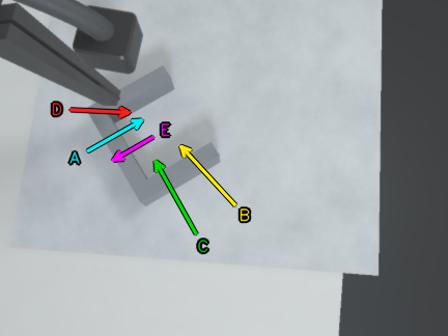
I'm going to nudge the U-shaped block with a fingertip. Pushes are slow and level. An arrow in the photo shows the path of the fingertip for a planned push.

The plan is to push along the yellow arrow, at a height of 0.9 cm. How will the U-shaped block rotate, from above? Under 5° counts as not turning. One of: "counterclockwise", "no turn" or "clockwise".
counterclockwise
